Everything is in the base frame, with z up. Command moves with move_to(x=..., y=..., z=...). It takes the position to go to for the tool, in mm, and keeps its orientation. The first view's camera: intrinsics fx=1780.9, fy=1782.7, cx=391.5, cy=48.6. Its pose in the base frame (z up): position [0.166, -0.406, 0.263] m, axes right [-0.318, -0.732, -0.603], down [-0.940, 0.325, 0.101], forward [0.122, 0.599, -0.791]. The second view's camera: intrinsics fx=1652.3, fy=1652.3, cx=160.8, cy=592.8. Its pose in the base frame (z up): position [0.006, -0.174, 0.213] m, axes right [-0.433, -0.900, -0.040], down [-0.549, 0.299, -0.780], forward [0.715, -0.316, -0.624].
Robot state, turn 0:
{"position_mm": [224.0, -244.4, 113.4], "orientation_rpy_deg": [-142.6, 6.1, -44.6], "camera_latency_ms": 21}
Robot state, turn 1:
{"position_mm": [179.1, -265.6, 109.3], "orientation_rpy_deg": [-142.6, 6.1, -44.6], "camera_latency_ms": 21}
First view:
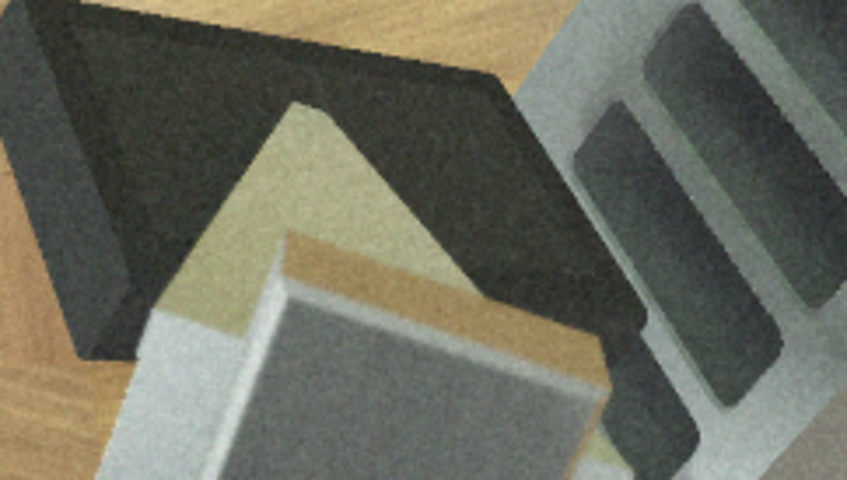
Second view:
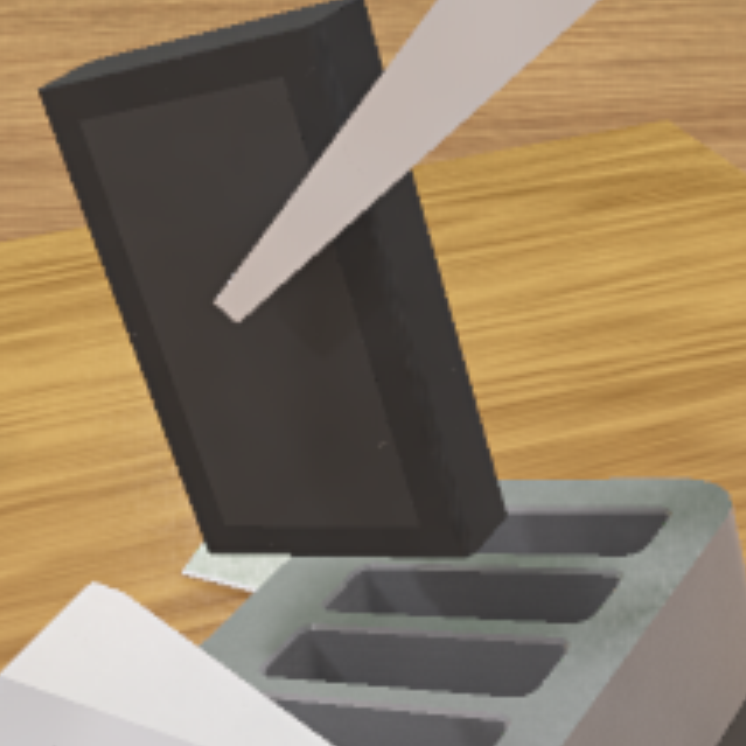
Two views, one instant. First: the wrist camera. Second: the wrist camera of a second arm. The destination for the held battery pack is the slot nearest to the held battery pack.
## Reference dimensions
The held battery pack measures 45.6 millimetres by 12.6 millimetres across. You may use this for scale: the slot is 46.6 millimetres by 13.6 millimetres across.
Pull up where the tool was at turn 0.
[224.0, -244.4, 113.4]

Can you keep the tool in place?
move_to(x=179.1, y=-265.6, z=109.3)

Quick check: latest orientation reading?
[-142.6, 6.1, -44.6]

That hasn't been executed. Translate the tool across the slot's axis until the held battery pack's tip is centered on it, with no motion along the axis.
move_to(x=177.0, y=-266.9, z=110.3)
